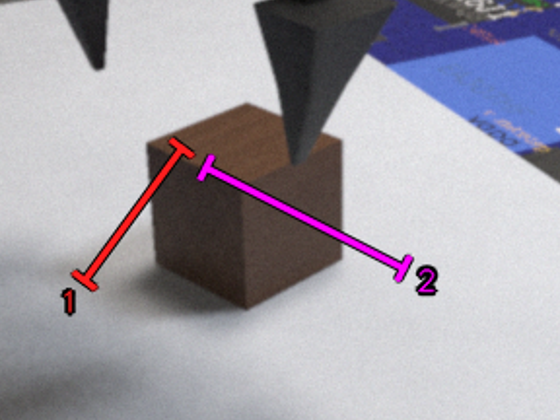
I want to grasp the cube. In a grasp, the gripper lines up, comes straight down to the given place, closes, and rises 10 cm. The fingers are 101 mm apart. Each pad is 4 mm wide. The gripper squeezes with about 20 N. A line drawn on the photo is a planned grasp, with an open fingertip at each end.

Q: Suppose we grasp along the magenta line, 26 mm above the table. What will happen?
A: It's held firmly, and lifts cleanly.
